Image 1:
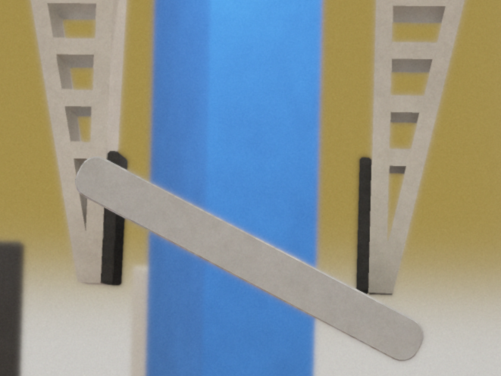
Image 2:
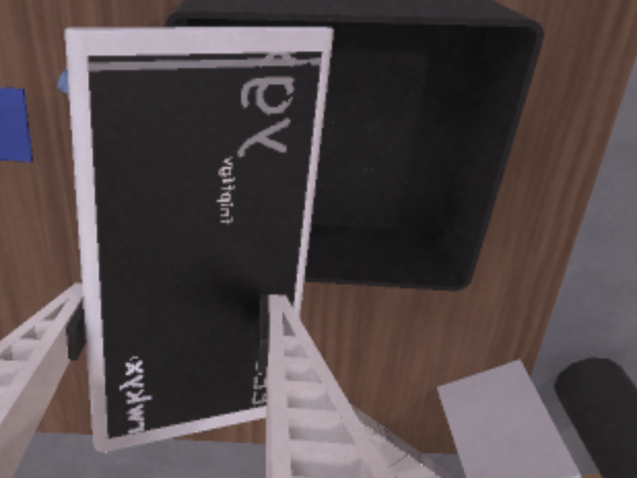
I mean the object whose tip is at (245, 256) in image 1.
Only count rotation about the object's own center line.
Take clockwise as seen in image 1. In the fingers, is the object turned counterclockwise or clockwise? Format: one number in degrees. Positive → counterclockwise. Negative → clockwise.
-26

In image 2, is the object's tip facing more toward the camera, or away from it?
away
